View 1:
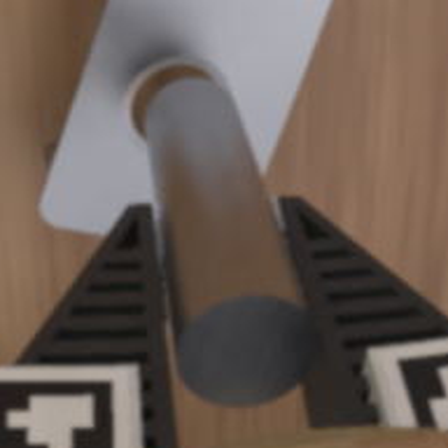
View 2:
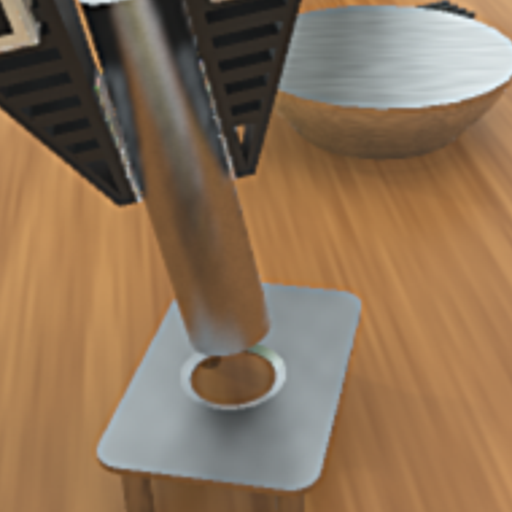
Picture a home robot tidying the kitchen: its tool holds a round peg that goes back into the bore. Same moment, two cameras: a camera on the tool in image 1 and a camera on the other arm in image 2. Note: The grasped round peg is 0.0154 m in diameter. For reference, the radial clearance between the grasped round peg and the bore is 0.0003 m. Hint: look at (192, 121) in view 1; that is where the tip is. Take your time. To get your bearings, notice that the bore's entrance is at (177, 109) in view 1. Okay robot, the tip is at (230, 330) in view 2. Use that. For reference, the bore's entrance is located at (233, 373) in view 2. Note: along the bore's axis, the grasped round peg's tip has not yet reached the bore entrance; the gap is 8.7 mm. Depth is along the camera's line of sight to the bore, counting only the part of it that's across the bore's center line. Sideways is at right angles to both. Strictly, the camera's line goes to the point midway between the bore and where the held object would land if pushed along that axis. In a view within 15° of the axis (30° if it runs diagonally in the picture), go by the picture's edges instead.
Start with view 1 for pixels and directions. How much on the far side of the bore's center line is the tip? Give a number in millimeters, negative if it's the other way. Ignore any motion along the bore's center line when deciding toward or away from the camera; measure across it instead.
-1.6

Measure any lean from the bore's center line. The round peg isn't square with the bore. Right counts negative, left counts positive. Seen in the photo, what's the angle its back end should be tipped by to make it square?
-7.3°

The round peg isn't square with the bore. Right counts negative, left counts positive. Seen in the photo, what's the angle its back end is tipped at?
7.3°

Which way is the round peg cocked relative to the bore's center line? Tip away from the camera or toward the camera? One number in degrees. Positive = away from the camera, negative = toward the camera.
8.4

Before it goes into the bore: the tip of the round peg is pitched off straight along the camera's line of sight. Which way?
Away from the lens
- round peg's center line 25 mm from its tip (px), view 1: (209, 191)
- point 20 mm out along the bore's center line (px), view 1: (211, 164)
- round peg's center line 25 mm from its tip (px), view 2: (195, 211)
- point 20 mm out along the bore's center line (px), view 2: (227, 285)
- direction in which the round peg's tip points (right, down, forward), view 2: [0.19, 0.84, 0.51]
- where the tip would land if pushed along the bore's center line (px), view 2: (232, 367)
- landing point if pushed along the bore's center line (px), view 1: (178, 99)

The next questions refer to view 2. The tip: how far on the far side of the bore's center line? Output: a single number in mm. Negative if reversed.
1.9

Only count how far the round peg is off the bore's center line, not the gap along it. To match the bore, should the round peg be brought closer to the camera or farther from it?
Closer
